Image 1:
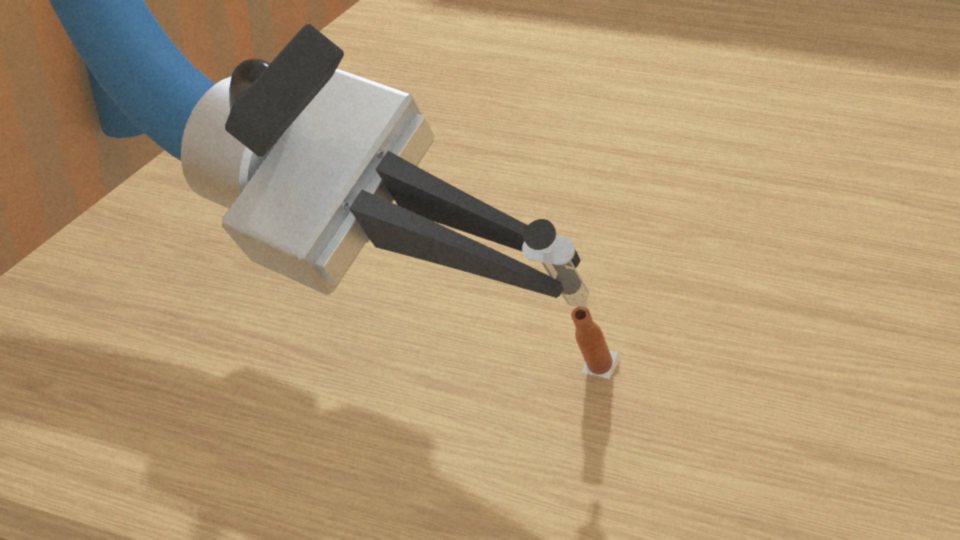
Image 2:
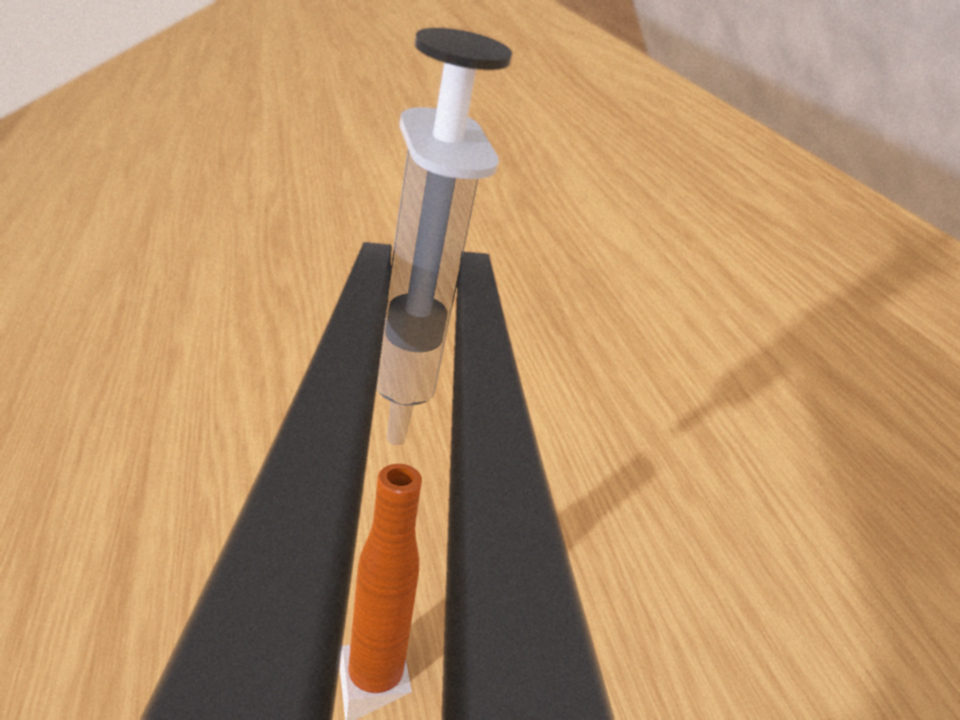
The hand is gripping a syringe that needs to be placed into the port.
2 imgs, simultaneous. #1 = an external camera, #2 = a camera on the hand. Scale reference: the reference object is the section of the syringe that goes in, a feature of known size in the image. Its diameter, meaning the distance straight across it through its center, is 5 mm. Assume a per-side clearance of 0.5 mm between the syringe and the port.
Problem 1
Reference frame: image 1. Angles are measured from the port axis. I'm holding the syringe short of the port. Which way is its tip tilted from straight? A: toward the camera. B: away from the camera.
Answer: A

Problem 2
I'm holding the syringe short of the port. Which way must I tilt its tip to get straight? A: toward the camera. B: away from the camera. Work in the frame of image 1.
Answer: B

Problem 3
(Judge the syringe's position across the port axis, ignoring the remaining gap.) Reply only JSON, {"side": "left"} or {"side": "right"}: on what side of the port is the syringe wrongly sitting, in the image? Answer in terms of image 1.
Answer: {"side": "right"}

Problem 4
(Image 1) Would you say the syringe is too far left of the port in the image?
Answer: No

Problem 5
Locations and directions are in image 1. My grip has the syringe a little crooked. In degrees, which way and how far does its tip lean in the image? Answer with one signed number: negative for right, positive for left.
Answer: -4.6°

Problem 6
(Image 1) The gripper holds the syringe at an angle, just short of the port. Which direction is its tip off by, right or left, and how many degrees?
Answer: Right, 4.6 degrees

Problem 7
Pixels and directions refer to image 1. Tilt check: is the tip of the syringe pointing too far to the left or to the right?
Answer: right
